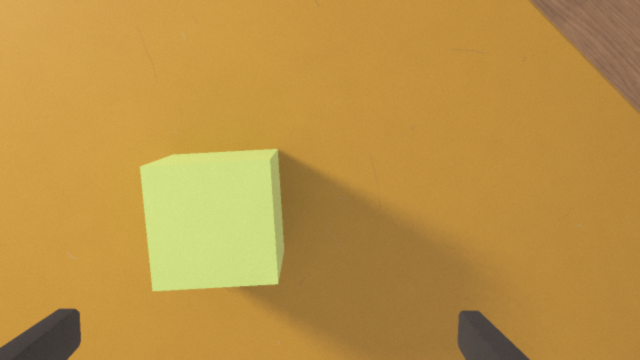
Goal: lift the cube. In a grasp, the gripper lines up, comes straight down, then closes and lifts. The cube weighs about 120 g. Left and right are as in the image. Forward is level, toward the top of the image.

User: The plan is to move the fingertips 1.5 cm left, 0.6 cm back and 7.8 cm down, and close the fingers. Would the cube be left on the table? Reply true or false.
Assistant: false
